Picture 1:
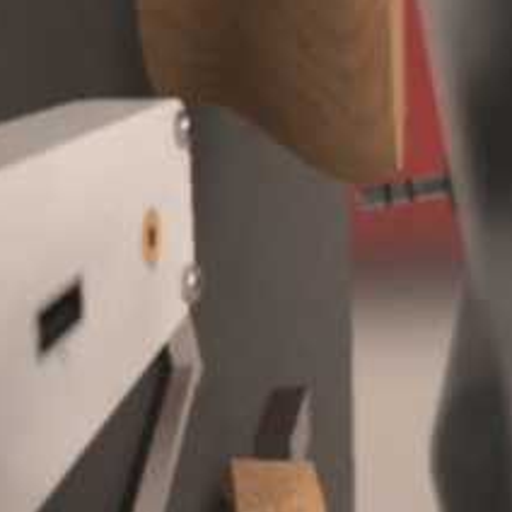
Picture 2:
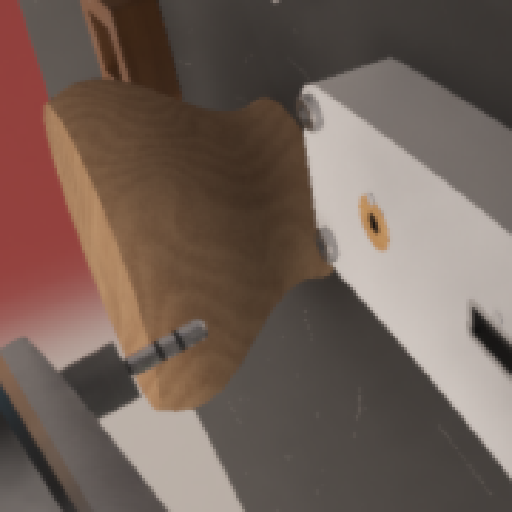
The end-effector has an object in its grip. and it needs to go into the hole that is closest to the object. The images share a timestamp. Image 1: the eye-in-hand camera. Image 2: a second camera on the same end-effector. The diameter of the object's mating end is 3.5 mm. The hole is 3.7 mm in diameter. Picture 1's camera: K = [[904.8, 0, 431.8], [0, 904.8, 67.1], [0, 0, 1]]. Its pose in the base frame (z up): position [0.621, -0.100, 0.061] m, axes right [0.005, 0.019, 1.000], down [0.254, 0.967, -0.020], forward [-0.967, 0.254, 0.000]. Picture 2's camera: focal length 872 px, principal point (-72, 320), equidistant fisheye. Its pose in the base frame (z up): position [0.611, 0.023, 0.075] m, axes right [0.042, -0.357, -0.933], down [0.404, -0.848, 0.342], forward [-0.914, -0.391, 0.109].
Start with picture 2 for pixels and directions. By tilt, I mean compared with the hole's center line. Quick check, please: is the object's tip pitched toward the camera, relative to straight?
Yes
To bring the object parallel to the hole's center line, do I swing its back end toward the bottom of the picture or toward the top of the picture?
Up
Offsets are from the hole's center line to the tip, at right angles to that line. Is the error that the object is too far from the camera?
Yes
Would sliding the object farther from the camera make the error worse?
Yes
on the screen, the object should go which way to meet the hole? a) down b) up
b
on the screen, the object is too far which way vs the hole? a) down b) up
a
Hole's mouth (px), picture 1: (151, 237)
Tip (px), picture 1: (358, 198)
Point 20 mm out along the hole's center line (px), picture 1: (279, 235)
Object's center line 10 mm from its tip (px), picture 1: (422, 187)
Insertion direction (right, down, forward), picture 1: [-1.00, 0.02, 0.00]
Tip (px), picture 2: (204, 326)
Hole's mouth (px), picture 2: (373, 223)
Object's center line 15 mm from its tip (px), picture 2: (121, 372)
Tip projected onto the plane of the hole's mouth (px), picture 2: (380, 258)
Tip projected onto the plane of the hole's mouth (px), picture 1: (146, 202)
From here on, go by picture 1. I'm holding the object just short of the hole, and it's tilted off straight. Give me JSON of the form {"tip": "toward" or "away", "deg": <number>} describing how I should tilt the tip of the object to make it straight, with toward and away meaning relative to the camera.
{"tip": "toward", "deg": 4.3}
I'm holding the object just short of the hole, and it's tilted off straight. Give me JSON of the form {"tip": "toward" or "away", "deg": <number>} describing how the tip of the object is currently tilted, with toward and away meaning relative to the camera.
{"tip": "away", "deg": 4.3}
